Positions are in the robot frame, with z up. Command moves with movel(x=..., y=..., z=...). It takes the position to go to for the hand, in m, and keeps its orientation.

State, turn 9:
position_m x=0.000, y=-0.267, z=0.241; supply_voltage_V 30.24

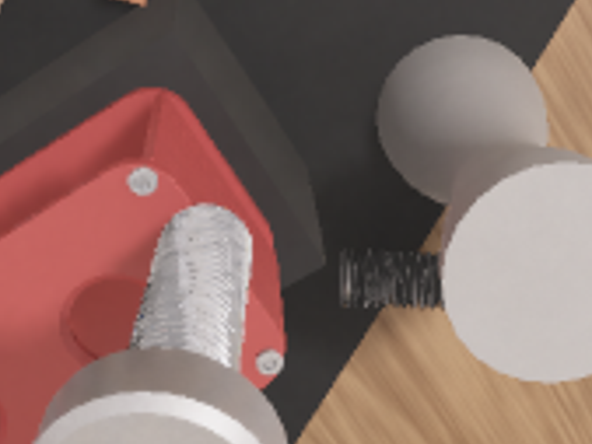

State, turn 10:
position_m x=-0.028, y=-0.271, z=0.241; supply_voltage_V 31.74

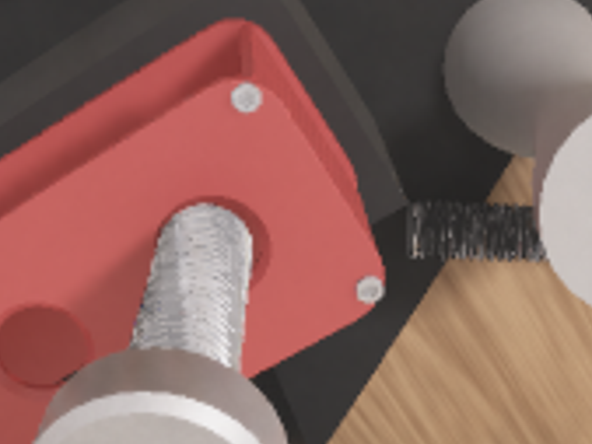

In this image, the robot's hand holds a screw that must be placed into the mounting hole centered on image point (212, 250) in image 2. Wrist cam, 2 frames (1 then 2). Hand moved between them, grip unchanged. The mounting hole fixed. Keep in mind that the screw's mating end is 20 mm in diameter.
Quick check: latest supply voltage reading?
31.74 V
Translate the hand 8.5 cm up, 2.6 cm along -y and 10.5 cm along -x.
movel(x=-0.133, y=-0.297, z=0.326)
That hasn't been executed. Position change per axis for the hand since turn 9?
x=-0.028, y=-0.004, z=0.000
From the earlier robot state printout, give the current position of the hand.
x=-0.028, y=-0.271, z=0.241
